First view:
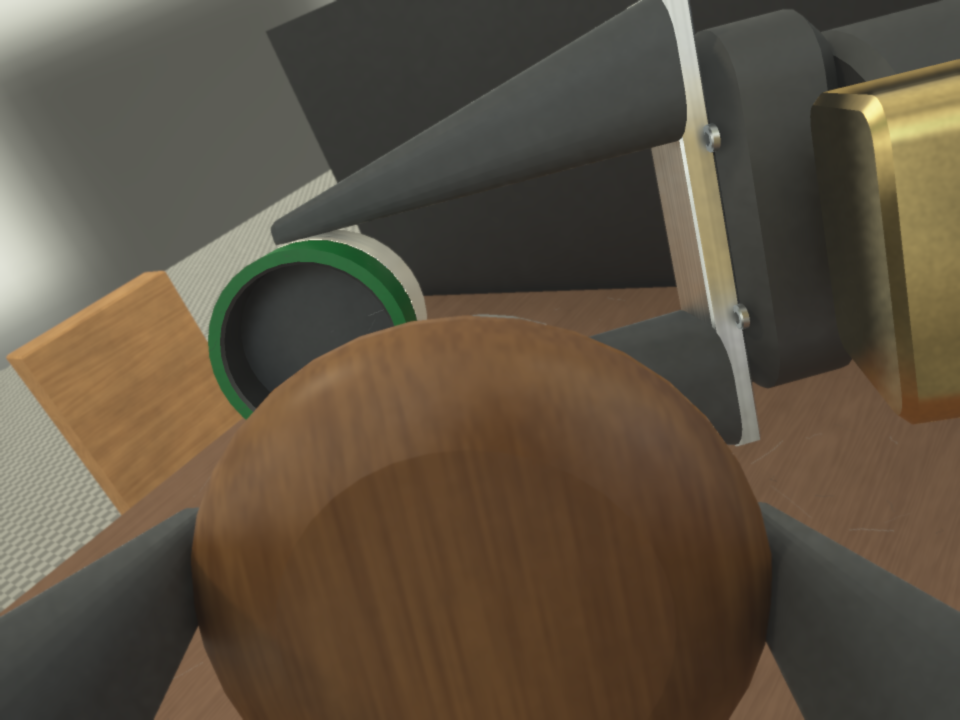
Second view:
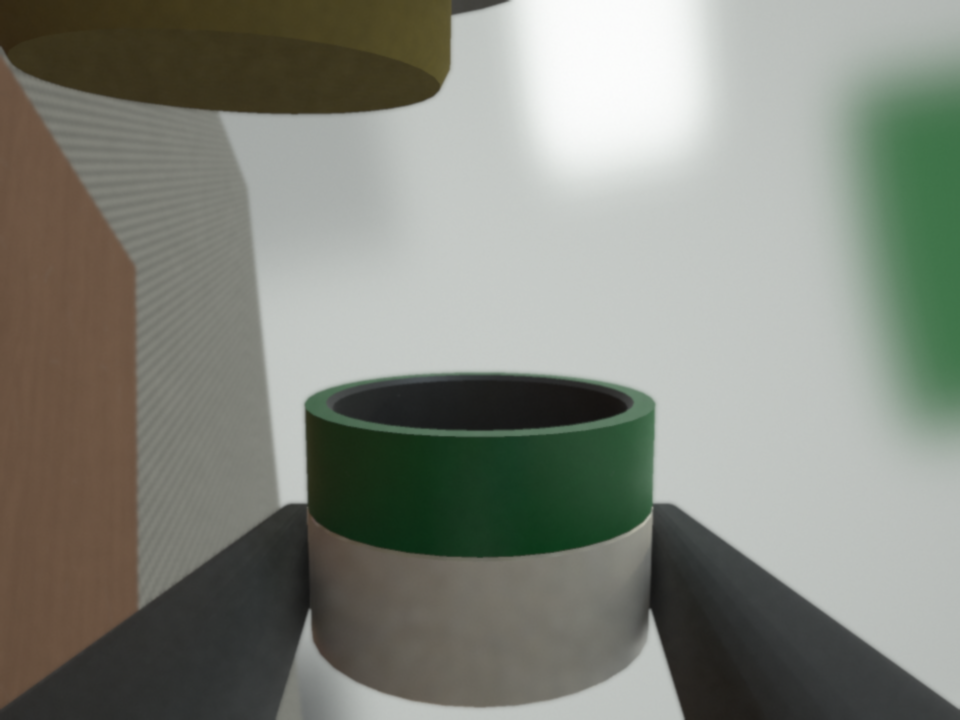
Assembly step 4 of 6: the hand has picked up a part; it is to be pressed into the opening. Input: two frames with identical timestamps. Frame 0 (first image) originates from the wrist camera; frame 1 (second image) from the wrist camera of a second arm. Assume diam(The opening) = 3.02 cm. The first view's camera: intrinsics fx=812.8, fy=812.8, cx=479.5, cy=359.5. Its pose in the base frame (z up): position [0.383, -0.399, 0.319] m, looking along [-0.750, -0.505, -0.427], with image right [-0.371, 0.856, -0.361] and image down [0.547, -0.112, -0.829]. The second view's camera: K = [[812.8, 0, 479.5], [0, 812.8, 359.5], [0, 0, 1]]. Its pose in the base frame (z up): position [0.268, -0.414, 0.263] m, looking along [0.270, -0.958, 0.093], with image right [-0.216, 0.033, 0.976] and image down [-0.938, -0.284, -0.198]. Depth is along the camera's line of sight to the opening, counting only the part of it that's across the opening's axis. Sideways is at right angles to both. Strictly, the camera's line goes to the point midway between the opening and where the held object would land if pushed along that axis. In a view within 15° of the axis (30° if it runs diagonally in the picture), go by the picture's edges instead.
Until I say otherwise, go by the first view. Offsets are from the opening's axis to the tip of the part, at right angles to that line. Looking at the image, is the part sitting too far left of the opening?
No

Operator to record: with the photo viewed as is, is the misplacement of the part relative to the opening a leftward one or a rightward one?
Rightward

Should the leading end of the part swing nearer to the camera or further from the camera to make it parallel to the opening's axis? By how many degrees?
1° nearer

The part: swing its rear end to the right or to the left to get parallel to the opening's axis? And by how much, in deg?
0°

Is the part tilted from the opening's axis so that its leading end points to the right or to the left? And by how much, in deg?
0°

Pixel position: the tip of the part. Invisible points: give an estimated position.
(490, 455)

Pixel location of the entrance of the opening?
(309, 351)

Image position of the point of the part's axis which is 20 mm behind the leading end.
(484, 520)

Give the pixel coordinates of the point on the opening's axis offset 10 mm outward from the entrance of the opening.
(294, 368)

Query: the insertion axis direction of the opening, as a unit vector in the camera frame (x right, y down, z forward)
[0.05, -0.29, 0.96]

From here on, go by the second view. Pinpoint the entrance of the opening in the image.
(480, 397)

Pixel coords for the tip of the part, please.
(239, 82)

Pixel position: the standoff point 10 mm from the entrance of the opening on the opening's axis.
(480, 300)

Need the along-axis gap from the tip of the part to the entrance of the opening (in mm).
25.7

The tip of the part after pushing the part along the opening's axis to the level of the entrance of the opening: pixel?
(254, 475)

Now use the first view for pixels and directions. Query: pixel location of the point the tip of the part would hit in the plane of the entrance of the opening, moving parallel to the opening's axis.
(495, 396)

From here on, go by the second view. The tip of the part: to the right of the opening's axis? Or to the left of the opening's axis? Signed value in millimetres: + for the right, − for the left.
-18.4

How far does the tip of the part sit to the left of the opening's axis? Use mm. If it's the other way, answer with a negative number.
18.4
